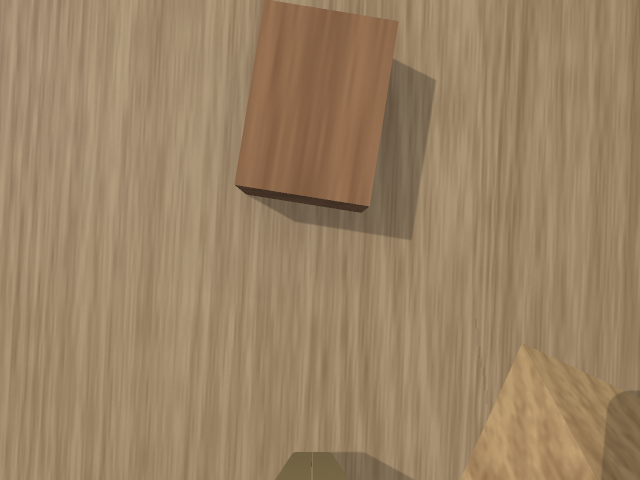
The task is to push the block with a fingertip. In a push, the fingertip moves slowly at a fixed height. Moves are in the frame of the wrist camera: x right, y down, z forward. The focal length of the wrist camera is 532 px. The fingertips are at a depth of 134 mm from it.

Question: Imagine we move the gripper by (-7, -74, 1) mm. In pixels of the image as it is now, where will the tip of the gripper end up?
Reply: (282, 163)

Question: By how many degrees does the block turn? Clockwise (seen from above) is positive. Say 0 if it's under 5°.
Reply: 6
